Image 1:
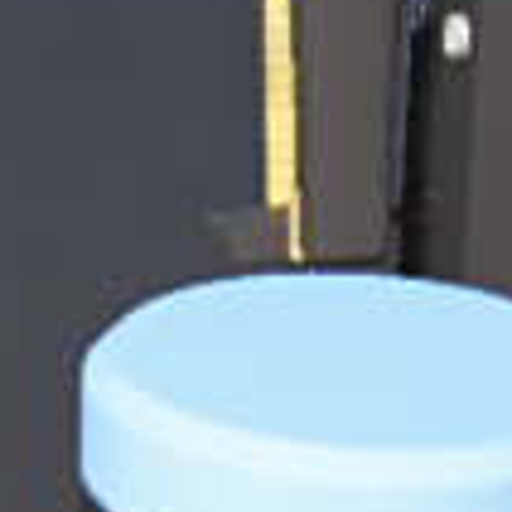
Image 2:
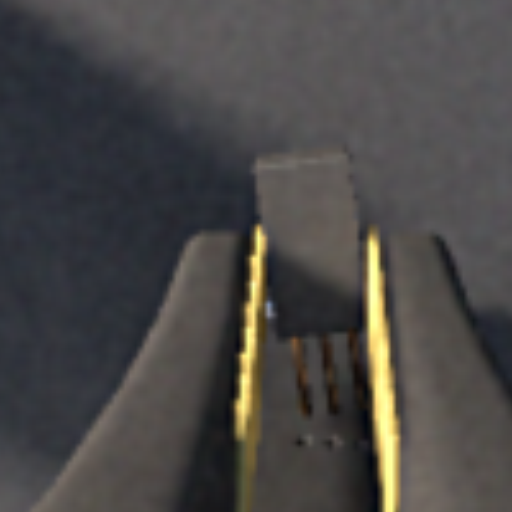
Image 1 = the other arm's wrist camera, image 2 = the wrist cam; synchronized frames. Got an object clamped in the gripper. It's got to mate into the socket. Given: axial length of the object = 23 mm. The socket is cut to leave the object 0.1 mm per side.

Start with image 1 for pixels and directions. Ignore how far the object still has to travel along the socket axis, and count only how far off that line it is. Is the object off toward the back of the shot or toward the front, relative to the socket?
Toward the back
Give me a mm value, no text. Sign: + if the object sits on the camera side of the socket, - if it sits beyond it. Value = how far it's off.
-0.7
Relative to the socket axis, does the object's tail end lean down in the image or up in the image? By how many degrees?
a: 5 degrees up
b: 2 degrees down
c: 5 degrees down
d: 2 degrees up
c
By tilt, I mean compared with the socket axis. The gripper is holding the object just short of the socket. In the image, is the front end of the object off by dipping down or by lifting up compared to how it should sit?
up
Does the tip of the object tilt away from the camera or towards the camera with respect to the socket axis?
Away
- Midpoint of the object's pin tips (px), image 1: [415, 212]
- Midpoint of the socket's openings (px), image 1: [430, 191]
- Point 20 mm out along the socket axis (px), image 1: [257, 196]
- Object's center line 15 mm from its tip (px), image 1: [291, 228]
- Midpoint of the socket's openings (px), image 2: [332, 443]
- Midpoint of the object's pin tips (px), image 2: [334, 411]
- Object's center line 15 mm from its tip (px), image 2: [313, 246]
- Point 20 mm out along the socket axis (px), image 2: [331, 223]
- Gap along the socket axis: 1.6 mm
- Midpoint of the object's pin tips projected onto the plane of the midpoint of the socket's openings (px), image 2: [334, 428]
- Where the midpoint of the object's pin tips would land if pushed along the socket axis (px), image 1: [428, 212]
